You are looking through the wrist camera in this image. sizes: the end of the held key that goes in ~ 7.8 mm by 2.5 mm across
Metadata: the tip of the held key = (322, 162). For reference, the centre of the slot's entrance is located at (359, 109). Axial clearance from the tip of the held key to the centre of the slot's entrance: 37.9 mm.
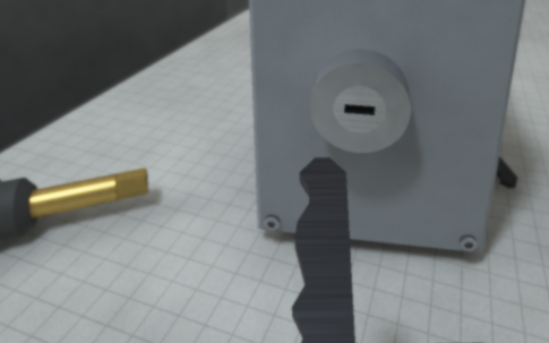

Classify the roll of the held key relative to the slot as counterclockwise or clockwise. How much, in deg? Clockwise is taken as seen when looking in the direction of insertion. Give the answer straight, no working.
0 degrees
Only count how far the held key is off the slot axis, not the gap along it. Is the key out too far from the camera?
No
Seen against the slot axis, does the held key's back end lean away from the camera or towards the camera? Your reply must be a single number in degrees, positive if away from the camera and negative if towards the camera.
13
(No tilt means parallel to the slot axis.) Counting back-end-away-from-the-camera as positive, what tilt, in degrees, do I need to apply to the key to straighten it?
-13 degrees
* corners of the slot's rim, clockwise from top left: (344, 104), (375, 106), (374, 115), (344, 113)
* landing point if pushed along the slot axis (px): (341, 67)
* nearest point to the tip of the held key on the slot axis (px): (349, 220)
